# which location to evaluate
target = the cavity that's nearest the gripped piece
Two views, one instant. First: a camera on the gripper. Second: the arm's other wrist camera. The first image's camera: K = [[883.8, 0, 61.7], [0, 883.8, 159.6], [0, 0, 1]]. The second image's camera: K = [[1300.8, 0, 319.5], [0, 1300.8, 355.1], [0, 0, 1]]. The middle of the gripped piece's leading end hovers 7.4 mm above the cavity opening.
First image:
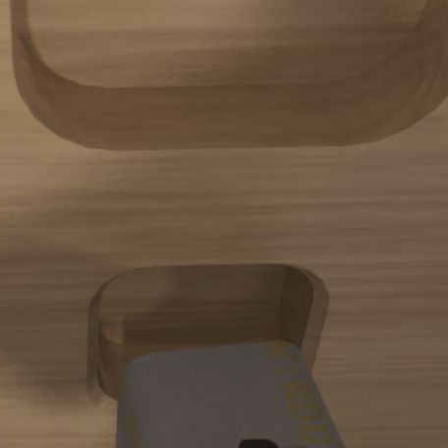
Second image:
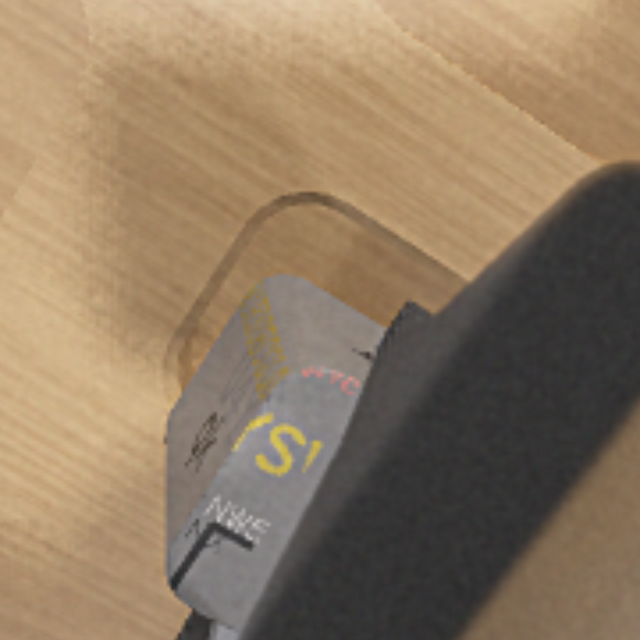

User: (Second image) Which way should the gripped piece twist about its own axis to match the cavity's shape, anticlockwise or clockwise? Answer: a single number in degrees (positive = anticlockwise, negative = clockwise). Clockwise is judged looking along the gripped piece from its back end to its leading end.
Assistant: 0
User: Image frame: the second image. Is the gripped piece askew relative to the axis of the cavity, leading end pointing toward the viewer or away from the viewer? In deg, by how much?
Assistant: 0 degrees
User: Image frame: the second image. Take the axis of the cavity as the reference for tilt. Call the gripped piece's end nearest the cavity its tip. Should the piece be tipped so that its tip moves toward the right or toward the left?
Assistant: Its tip should move toward the right.
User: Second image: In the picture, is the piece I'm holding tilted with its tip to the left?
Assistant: Yes
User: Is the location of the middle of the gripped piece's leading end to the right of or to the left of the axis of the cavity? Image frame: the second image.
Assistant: left
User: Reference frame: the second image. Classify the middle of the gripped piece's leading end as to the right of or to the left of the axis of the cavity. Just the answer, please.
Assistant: left
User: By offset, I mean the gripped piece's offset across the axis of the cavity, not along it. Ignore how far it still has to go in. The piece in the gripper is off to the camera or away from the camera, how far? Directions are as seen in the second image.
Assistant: Away from the camera, 4.0 mm.
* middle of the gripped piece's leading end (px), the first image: [206, 409]
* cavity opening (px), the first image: [203, 348]
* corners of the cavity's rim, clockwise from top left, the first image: [101, 276], [325, 270], [291, 410], [97, 415]
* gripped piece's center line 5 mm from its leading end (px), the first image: [215, 437]
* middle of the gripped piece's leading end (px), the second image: [303, 408]
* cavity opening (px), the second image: [327, 357]
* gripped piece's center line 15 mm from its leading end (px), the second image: [318, 455]
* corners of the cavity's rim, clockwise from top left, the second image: [289, 182], [505, 322], [363, 519], [152, 392]
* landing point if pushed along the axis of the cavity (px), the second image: [304, 388]
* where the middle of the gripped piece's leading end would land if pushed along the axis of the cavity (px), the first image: [198, 369]
